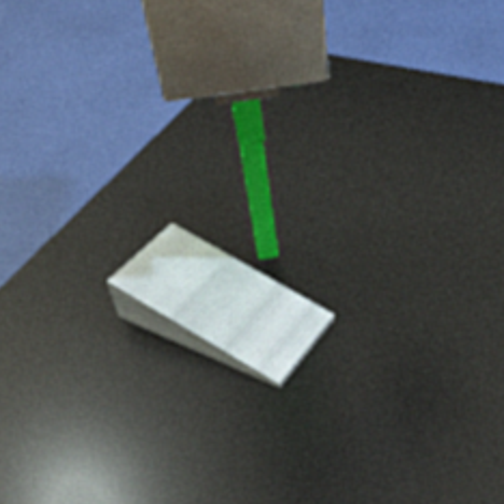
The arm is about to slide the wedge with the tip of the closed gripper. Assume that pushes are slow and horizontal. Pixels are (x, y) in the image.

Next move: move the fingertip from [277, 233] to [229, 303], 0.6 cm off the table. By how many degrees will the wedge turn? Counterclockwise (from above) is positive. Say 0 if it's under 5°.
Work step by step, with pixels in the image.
In the image, it goes mostly down.
The center of mass is at [203, 297].
The push's line passes right of the center of mass.
Pushing down, right of the center of mass, turns it clockwise.
Answer: -35
